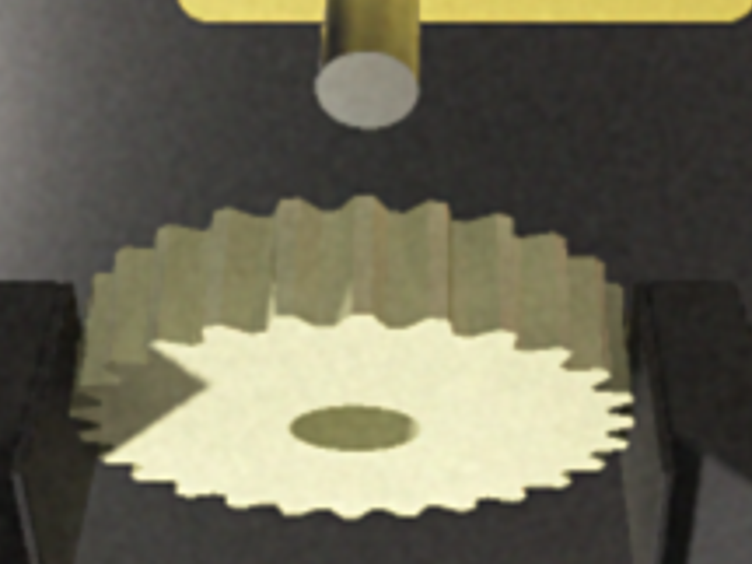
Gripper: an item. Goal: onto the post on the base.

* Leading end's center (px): (357, 322)
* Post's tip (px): (367, 90)
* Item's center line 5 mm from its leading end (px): (356, 374)
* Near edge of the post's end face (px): (369, 52)
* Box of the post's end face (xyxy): [316, 52, 417, 127]
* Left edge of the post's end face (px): (316, 87)
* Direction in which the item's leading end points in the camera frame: [0.00, -0.78, 0.63]
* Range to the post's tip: 16.8 cm
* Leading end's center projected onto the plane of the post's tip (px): (369, 117)
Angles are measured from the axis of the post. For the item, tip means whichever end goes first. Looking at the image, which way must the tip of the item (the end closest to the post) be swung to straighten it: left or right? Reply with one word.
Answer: right
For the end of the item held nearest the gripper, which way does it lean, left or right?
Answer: right
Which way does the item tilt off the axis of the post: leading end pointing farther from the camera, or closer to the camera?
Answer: Closer
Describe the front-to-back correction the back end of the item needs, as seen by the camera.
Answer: Leaning toward the camera
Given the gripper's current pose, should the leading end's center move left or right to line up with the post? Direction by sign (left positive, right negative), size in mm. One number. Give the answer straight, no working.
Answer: 0
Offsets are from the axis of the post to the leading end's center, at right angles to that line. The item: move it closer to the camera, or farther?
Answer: Closer
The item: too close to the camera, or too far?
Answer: Too far
